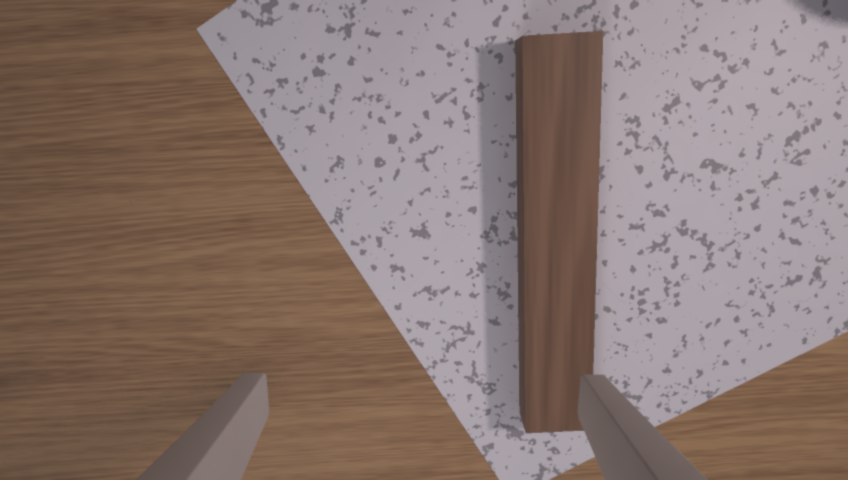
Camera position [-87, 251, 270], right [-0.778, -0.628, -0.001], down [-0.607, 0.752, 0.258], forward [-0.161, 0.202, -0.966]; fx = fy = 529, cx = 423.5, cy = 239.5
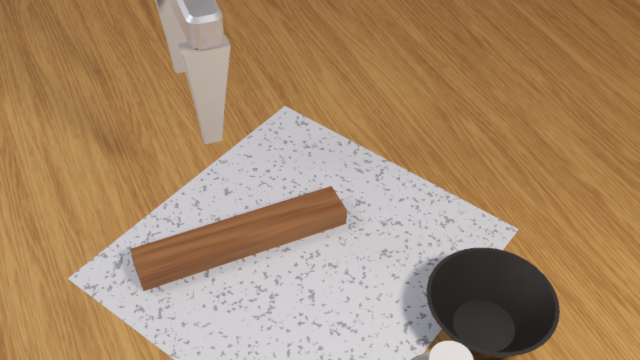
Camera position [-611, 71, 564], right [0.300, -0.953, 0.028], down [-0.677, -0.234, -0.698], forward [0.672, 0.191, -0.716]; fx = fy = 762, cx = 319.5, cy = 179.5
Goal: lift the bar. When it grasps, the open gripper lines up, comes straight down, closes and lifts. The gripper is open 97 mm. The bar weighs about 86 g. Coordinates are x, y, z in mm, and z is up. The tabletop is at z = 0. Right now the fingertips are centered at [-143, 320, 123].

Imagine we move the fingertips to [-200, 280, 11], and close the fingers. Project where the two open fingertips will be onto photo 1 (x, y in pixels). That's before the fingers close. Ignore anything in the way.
[464, 284] and [651, 285]

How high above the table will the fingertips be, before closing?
11 mm

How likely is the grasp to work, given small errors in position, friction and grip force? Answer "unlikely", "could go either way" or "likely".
likely

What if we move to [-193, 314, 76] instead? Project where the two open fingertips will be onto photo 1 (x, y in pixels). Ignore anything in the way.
[409, 388] and [645, 389]

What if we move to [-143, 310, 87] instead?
[311, 321] and [571, 323]

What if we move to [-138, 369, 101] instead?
[199, 445] and [463, 446]
